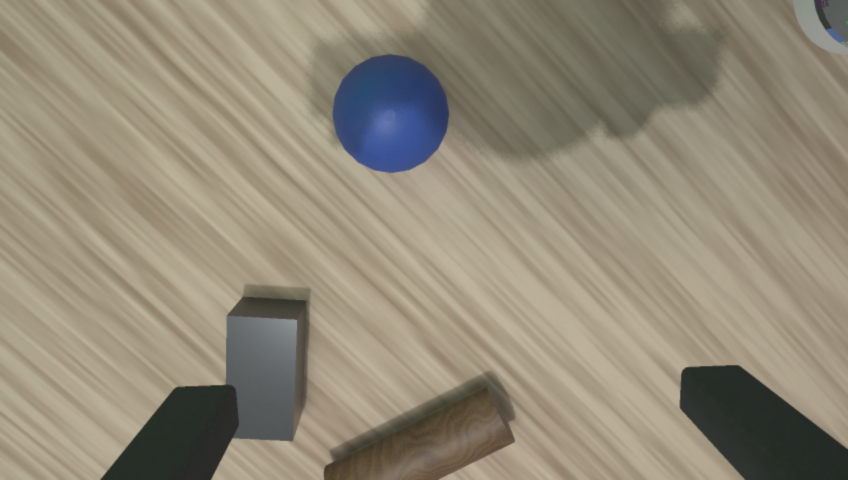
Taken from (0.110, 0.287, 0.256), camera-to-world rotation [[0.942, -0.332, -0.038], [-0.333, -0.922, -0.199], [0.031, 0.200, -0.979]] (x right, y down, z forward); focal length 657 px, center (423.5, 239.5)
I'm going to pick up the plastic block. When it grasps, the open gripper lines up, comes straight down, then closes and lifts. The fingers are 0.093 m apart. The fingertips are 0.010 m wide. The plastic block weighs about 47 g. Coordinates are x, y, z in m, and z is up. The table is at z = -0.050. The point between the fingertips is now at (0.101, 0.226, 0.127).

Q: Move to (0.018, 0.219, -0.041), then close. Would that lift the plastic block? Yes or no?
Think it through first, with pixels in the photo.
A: Open fingertips: (167, 313) and (367, 306)
Their height above the table: 0.009 m
Way in: clear.
The fingers overlap it by 0.021 m from their tips.
Width at the pads: 0.030 m
Once gripped, the pads press on it head-on.
Weight: about 47 g
Center of mass: (267, 367), 0.027 m horizontally from the middle of where it's gripped
The pads can hold that.
Answer: Yes
